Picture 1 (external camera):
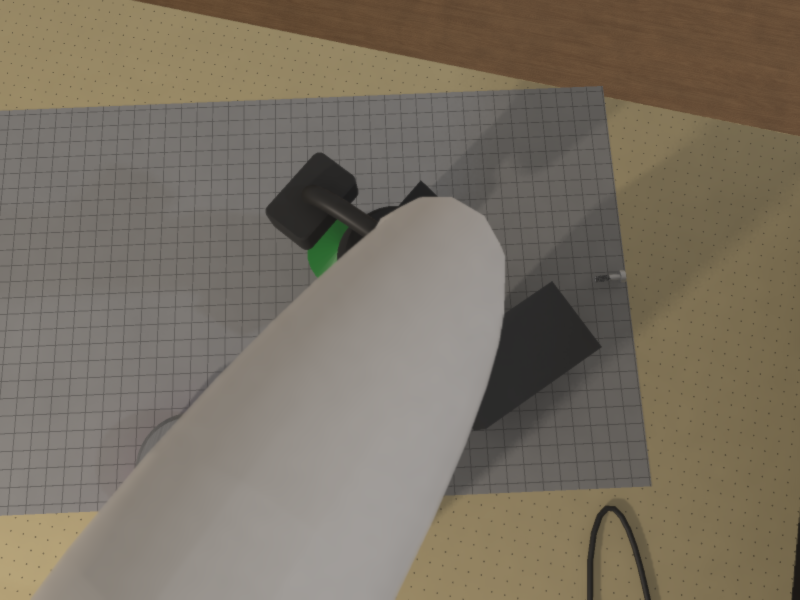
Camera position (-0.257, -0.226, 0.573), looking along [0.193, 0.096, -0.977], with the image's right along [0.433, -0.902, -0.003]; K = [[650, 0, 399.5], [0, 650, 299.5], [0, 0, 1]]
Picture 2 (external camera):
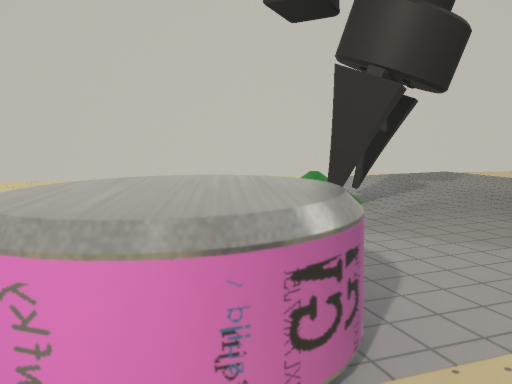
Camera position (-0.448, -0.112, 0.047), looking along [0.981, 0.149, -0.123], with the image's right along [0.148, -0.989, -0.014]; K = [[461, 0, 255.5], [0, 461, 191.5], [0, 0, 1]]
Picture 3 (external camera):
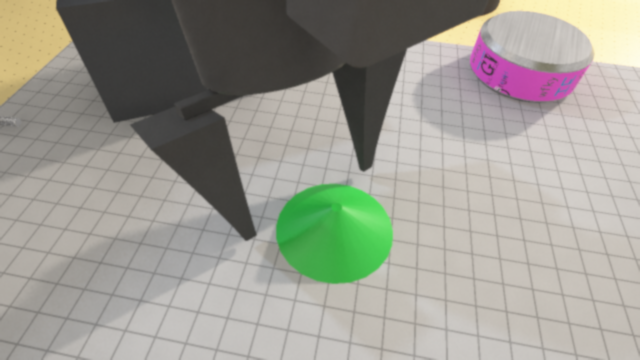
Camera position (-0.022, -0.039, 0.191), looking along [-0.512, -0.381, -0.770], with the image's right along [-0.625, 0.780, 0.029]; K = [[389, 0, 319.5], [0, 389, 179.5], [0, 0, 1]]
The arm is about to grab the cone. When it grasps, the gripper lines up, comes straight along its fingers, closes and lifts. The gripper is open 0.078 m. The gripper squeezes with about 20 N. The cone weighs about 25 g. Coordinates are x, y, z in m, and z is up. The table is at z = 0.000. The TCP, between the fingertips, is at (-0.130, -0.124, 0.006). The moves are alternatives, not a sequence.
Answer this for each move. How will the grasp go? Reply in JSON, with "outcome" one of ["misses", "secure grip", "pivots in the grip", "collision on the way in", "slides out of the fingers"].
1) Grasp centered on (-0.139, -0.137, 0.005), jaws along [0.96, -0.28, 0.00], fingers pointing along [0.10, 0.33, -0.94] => {"outcome": "misses"}
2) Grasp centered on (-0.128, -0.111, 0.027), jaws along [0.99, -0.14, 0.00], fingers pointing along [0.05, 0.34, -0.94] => {"outcome": "misses"}
